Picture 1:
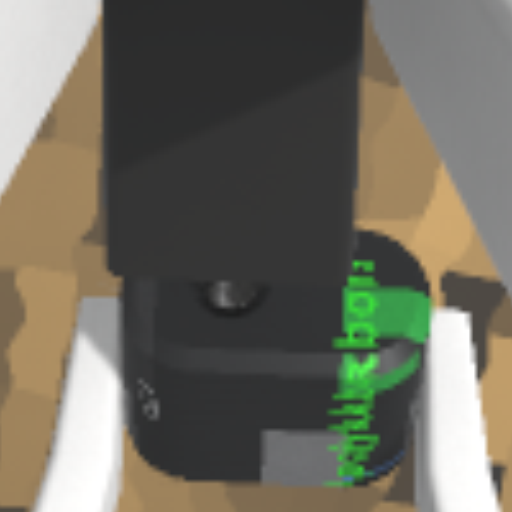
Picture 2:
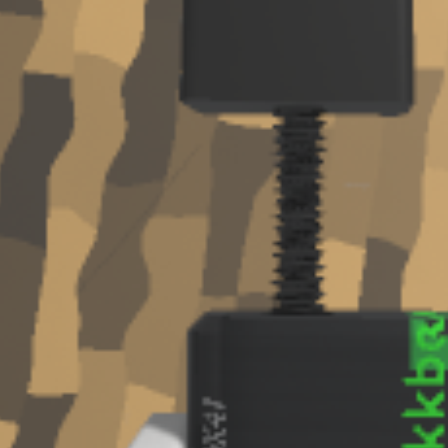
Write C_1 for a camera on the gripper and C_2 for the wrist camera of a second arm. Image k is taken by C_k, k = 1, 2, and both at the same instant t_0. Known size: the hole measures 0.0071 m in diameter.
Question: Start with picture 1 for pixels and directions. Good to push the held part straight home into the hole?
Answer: Yes. It's lined up and straight, so guide it straight in.

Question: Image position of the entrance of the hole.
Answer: (230, 283)

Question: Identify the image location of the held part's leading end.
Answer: (230, 284)

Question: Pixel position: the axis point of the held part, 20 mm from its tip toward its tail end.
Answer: (232, 179)

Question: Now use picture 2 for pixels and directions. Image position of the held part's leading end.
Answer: (298, 311)

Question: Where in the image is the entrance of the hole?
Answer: (298, 313)

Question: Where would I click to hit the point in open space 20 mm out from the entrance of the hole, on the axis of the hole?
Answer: (299, 122)

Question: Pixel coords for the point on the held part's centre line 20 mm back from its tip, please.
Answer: (299, 120)

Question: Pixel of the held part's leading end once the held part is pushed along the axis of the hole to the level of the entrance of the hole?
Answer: (298, 313)

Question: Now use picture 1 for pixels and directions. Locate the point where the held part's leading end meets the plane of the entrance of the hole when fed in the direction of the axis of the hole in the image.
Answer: (230, 285)
